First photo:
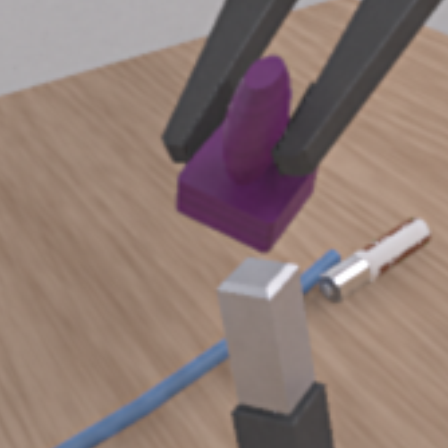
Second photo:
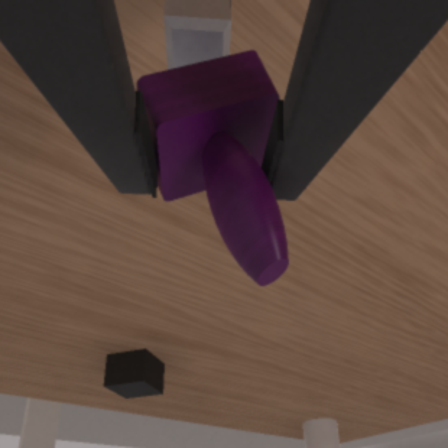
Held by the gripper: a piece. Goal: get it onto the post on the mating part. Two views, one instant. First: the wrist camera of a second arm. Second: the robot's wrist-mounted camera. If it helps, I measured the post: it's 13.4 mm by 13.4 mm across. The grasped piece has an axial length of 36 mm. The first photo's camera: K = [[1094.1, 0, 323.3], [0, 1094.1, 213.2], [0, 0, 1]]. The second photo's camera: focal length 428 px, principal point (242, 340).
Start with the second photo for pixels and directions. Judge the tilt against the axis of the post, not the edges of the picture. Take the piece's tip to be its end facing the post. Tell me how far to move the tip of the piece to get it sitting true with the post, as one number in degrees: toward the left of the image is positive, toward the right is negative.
-22.7°
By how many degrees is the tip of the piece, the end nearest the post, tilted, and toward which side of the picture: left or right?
22.7° to the left
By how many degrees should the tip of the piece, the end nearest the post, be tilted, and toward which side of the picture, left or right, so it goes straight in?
22.7° to the right
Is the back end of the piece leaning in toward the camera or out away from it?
away
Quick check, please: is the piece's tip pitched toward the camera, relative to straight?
Yes
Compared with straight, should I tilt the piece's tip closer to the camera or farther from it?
Farther from the camera.
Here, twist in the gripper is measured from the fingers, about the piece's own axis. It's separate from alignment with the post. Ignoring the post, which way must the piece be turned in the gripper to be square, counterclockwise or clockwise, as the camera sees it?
It must be turned counterclockwise in the gripper.
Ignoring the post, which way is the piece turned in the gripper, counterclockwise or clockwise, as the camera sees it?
It's turned clockwise in the gripper.
